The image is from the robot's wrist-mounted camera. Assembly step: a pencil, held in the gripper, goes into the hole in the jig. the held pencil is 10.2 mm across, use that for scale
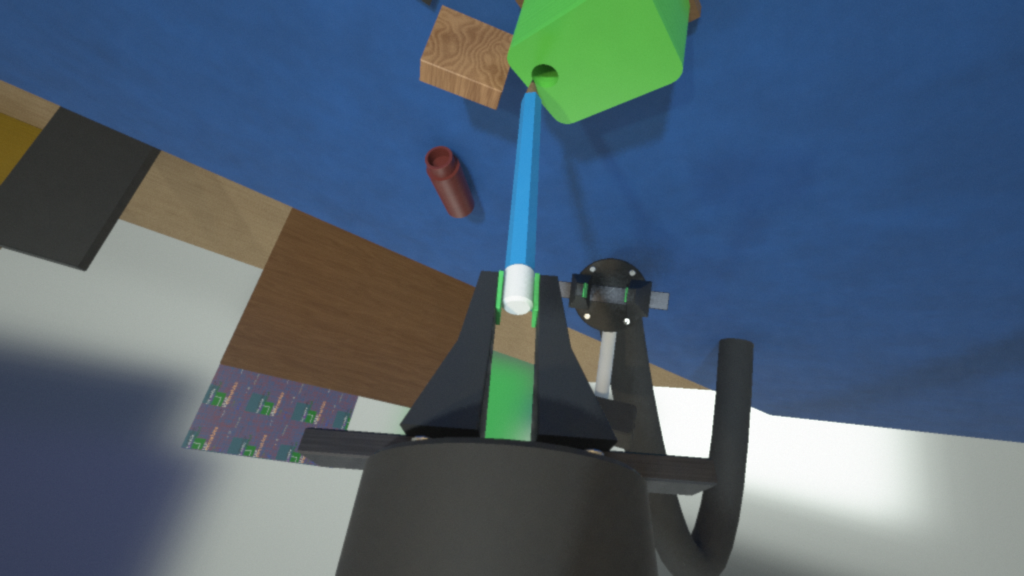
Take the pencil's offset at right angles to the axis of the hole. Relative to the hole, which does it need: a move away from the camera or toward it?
toward
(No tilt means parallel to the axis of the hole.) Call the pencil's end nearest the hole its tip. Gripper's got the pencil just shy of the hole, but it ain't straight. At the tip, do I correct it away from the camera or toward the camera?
Toward
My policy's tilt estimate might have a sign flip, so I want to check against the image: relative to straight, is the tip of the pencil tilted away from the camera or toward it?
The tip is tilted away from the camera.
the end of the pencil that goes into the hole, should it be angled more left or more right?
right
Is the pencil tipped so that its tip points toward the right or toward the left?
Its tip points toward the left.
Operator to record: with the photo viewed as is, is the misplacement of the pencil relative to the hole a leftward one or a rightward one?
Leftward
